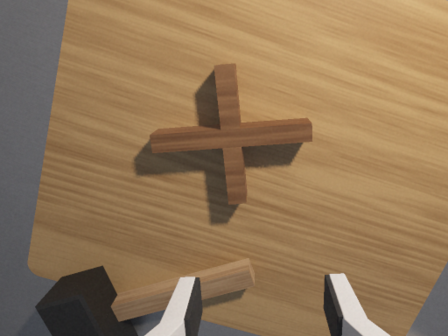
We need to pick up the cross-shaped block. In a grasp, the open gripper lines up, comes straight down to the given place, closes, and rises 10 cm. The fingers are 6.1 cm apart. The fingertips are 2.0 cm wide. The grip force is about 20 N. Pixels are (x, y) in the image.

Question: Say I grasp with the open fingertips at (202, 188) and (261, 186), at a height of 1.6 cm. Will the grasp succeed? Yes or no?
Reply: Yes
